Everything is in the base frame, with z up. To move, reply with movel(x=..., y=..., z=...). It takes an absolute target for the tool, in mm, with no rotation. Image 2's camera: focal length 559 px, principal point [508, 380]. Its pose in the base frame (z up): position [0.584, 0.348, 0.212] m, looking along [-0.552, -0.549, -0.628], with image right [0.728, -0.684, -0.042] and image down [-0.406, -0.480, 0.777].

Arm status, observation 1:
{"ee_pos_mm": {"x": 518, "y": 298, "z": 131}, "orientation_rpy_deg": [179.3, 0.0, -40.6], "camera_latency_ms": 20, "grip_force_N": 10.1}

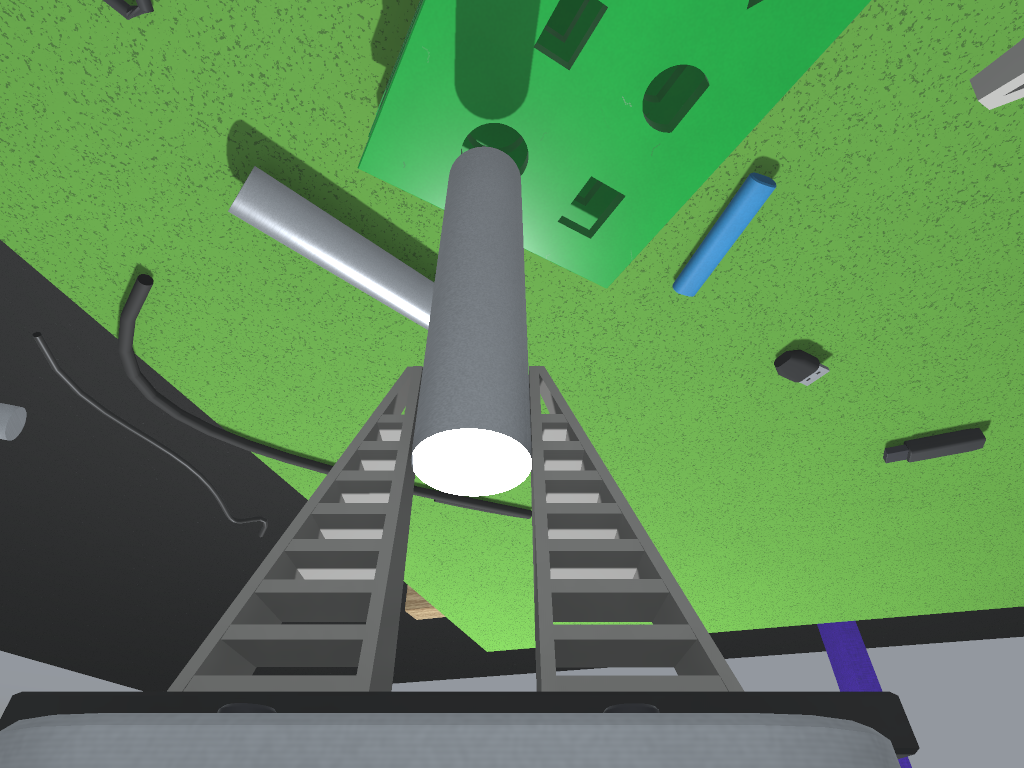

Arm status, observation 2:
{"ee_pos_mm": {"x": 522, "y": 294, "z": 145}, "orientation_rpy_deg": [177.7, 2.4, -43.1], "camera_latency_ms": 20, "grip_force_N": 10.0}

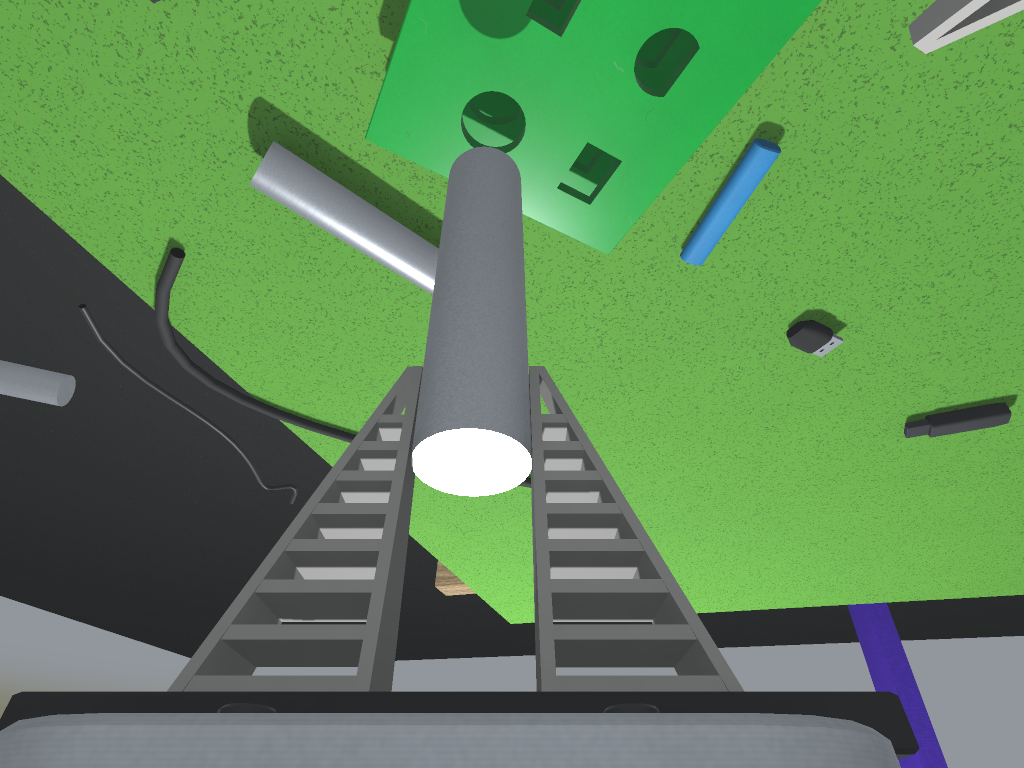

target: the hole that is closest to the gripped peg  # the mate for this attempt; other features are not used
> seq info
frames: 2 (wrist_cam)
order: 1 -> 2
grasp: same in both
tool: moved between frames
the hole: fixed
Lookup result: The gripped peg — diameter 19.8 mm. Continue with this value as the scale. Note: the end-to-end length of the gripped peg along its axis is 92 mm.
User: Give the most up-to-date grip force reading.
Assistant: 10.0 N
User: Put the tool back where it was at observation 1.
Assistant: movel(x=518, y=298, z=131)
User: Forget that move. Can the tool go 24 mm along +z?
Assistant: movel(x=522, y=294, z=169)
